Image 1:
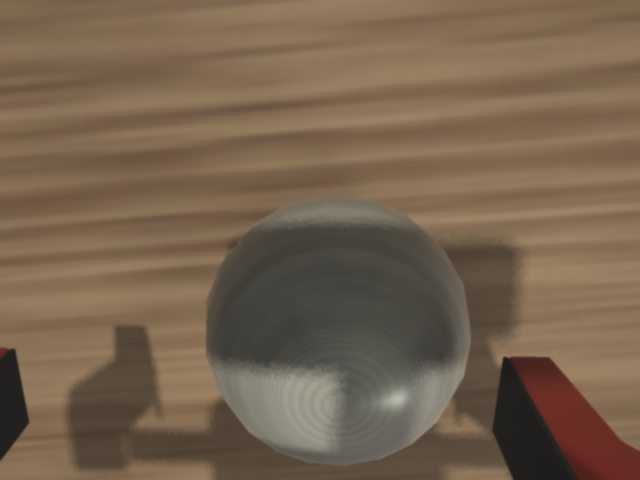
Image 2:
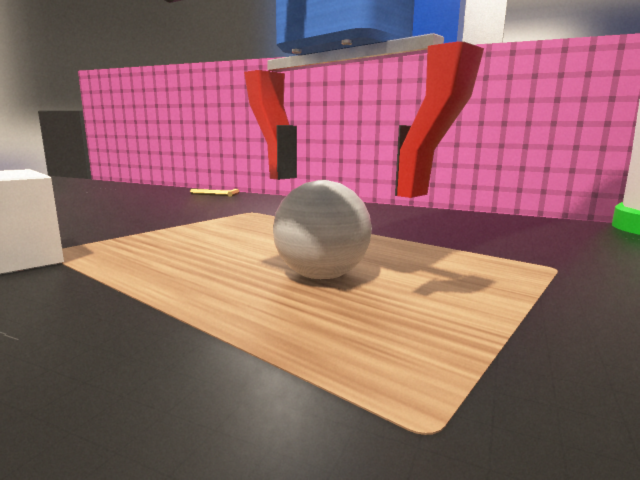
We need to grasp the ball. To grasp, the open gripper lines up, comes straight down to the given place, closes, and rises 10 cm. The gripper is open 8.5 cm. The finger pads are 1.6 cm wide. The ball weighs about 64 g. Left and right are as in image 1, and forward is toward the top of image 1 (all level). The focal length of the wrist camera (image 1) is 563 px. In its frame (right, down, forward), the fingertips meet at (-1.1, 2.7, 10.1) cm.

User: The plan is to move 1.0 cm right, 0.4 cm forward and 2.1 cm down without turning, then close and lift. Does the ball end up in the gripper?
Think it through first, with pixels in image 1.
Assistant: Open fingertips: (117, 314) and (519, 321)
Their height above the table: 3.7 cm
Way in: clear.
The fingers overlap it by 2.2 cm from their tips.
Width at the pads: 5.6 cm
Once gripped, the pads press on it about 10° from head-on.
Weight: about 64 g
Center of mass: (336, 325), 0.6 cm horizontally from the middle of where it's gripped
The pads can hold that.
Answer: Yes
